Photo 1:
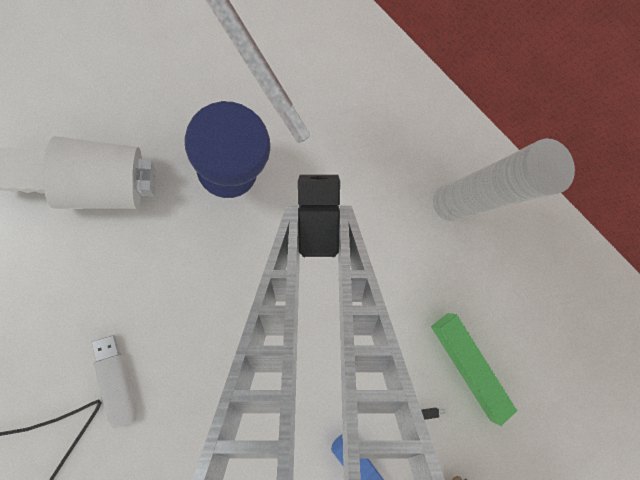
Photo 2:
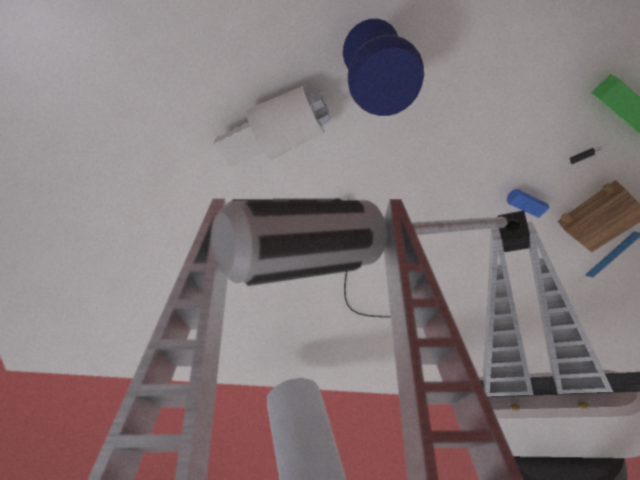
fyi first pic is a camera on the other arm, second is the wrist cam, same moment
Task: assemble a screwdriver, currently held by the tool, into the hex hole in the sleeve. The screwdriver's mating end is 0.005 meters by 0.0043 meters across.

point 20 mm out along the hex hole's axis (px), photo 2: (512, 211)
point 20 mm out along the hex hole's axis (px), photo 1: (319, 108)
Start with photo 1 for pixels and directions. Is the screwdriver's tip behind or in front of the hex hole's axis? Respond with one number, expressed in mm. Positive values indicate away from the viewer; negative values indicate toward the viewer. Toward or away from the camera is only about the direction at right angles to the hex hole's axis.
-1.1
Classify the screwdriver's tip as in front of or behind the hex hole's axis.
in front
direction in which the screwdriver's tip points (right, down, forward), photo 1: [0.51, 0.73, 0.46]
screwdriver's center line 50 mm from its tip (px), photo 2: (432, 227)
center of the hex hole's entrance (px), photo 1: (319, 177)
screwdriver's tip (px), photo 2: (502, 222)
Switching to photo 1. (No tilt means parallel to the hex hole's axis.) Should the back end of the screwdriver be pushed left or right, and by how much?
Right, 31°
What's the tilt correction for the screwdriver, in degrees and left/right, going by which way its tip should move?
31° left
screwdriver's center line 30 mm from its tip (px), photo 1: (243, 41)
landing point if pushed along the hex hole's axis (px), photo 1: (304, 178)
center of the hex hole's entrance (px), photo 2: (513, 225)
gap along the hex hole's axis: 11.6 mm
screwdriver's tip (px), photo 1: (304, 138)
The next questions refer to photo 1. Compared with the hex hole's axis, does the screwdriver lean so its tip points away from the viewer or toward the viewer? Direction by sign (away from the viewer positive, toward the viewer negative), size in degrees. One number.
14
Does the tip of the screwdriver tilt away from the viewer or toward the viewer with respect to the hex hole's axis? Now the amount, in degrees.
away, 14 degrees
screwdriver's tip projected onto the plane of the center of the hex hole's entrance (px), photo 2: (503, 229)
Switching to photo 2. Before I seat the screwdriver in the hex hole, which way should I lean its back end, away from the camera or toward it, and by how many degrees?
Away from the camera, by 18 degrees.
